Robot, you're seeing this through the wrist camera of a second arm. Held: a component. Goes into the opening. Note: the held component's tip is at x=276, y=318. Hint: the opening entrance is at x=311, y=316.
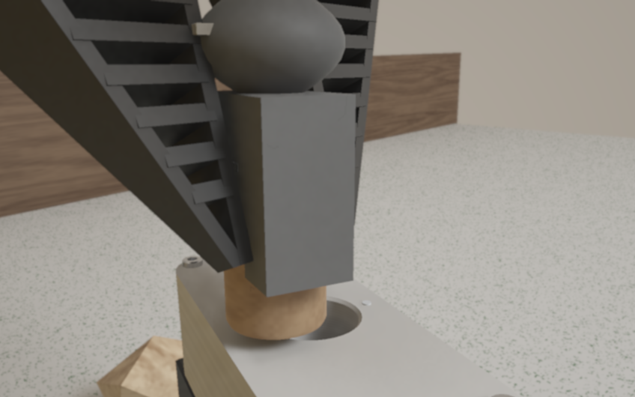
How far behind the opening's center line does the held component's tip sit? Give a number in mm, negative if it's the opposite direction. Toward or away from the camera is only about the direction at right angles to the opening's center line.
-7

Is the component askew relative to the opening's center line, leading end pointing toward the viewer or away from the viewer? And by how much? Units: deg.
1.8° toward

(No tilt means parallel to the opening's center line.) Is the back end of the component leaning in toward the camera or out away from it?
away

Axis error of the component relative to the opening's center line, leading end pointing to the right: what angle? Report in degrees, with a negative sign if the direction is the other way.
-0.5

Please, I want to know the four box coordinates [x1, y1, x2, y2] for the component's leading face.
[228, 299, 323, 339]

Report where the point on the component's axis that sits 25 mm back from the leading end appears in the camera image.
x=273, y=198

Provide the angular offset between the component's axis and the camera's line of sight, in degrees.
65.8

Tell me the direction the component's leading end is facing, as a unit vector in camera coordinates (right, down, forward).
[0.01, 0.97, 0.25]

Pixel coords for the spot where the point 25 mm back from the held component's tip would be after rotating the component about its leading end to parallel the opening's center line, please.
x=272, y=199

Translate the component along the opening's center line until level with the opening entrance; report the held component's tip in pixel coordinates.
x=277, y=332

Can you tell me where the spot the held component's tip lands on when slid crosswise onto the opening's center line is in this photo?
x=310, y=302
